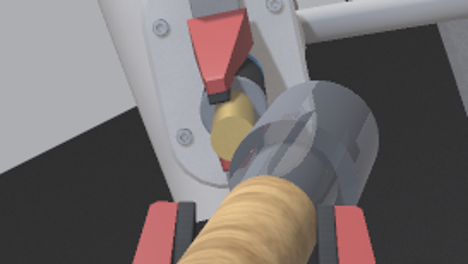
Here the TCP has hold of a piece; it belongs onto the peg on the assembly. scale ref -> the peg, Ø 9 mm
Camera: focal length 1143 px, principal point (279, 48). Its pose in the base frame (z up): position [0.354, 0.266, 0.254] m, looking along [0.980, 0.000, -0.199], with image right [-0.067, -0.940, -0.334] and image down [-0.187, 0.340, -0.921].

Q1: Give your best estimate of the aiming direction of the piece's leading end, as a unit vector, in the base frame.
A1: [0.96, -0.27, -0.06]

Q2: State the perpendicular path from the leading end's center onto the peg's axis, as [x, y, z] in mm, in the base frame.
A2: [0.0, 16.1, 0.3]

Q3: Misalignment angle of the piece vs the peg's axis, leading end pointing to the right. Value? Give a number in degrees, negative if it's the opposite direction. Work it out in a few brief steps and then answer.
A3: Leading end at (320, 136)
50 mm back along its center line: (255, 247)
If it were straight, that would be at (347, 203)
The difference has a component of 92.0 px to the left
At about 7.73 px/mm, that's 92.0 / 7.73 = 11.9 mm
Its tail end leans asin(11.9 / 50) = 14° that way, so its leading end points to the right
Final answer: +14

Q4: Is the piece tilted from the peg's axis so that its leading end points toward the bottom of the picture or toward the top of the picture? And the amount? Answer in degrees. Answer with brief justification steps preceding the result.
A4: Leading end at (320, 136)
50 mm back along its center line: (255, 247)
If it were straight, that would be at (347, 203)
The difference has a component of 46.8 px toward the bottom of the picture
At about 7.59 px/mm, that's 46.8 / 7.59 = 6.2 mm
Its tail end leans asin(6.2 / 50) = 7° that way, so its leading end points toward the top of the picture
Final answer: 7° up

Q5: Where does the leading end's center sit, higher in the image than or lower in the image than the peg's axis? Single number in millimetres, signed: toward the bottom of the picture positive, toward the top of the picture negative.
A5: -5.2

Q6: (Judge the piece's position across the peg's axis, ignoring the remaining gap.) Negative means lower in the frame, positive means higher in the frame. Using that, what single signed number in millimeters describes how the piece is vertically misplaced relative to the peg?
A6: +5.2 mm

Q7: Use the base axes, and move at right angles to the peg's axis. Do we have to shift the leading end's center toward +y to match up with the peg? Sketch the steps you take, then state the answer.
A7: Move to the right ≈ -15.3 mm, along [-0.03, -0.94, -0.34]
Move toward the bottom of the picture ≈ 5.2 mm, along [-0.09, 0.34, -0.94]
y: -15.3 × -0.94 + 5.2 × 0.34 = 16.2 mm
Final answer: Yes

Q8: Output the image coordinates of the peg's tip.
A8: (233, 138)

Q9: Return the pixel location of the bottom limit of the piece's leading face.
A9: (321, 192)

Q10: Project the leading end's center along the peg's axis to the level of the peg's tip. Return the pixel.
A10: (310, 112)
